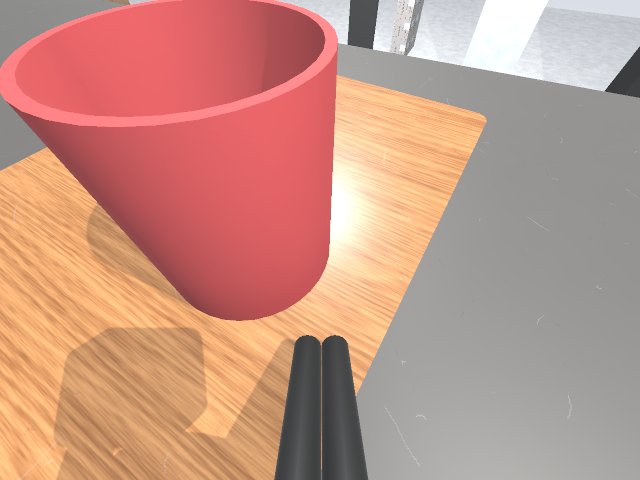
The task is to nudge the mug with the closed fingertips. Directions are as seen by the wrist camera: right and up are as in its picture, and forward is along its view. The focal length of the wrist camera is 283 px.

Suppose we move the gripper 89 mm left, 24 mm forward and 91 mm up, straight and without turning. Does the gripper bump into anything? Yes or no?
Yes

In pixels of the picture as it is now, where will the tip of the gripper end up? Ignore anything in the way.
[139, 151]

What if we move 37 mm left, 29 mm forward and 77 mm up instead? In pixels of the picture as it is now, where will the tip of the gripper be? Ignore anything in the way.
[247, 181]

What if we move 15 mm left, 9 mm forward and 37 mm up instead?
[287, 265]
